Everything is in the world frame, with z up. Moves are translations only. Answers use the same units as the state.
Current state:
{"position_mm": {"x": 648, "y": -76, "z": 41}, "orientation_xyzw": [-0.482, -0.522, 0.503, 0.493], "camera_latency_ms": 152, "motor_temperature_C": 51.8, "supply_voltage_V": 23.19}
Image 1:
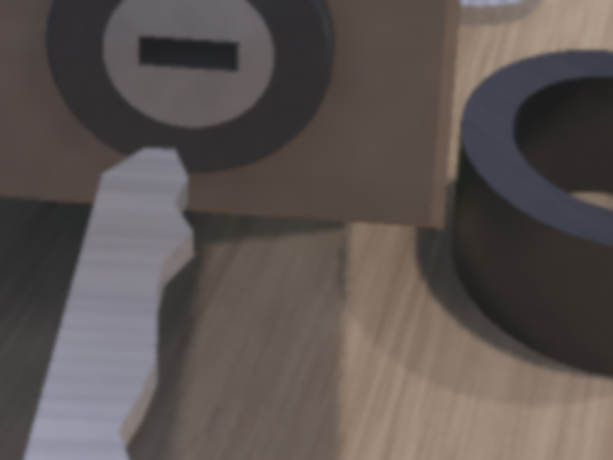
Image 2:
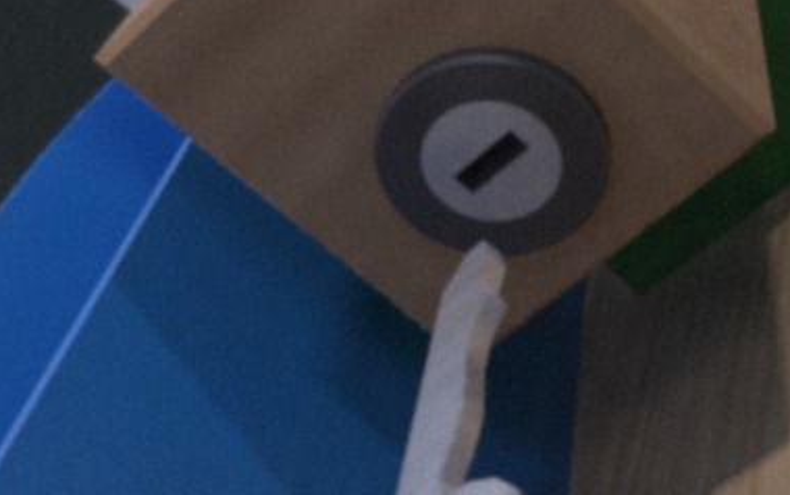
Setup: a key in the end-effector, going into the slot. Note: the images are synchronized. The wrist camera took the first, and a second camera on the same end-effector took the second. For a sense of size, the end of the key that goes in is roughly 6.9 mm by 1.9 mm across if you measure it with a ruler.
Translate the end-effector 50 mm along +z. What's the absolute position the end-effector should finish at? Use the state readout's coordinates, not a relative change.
{"x": 648, "y": -76, "z": 91}
